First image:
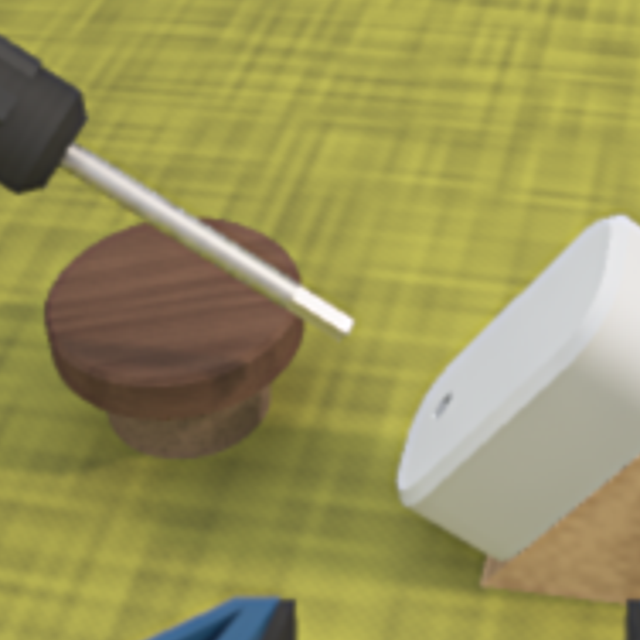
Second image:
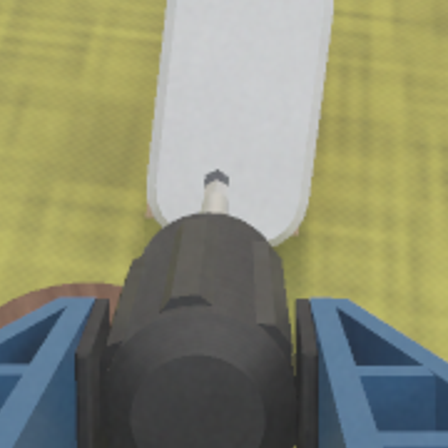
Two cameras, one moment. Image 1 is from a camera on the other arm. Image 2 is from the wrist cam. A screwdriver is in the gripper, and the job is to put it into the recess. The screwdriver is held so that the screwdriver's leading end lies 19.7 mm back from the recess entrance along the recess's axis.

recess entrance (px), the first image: (443, 405)
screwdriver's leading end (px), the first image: (346, 330)
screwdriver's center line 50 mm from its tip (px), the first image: (66, 153)
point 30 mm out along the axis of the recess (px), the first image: (281, 304)
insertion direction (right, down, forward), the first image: [0.81, 0.52, 0.27]
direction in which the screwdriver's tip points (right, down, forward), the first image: [0.81, 0.52, 0.27]
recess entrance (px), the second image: (216, 182)
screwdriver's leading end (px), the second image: (216, 192)
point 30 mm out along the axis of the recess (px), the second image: (213, 222)
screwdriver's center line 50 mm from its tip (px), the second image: (209, 277)
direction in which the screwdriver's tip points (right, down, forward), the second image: [0.02, -0.13, 0.99]
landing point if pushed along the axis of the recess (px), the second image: (218, 168)
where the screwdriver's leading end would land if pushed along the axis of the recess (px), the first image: (452, 396)
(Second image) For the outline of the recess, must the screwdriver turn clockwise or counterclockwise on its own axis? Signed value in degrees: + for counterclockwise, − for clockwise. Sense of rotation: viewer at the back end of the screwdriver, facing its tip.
-7
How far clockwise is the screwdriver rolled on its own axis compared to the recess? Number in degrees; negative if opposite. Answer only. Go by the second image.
-7
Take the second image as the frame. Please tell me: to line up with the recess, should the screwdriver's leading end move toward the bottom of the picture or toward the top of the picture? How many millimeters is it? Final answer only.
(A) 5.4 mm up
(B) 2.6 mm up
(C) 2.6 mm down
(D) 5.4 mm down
C
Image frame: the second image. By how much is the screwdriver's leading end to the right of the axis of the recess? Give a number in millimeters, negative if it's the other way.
+0.4
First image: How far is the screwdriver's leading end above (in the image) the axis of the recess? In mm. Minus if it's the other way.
+1.9
